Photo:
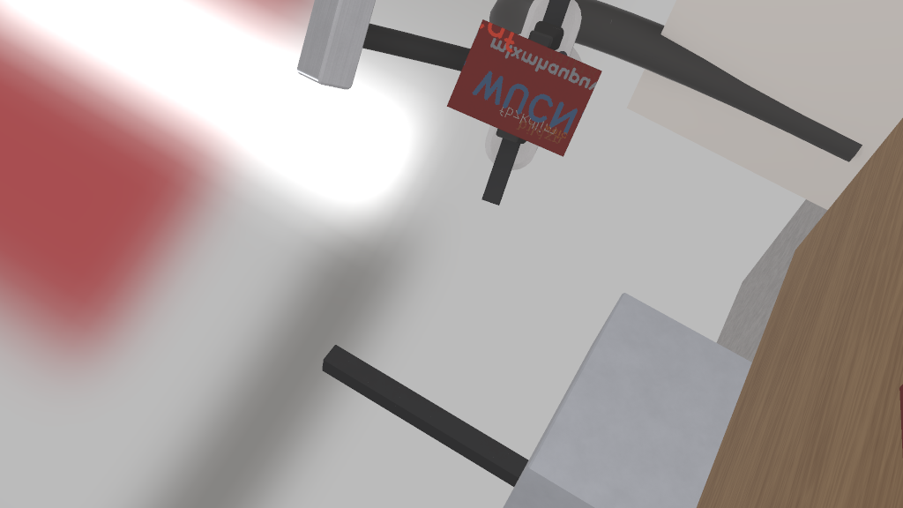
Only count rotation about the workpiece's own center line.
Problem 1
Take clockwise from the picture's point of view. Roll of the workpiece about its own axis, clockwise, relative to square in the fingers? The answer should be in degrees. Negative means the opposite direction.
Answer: 4.7
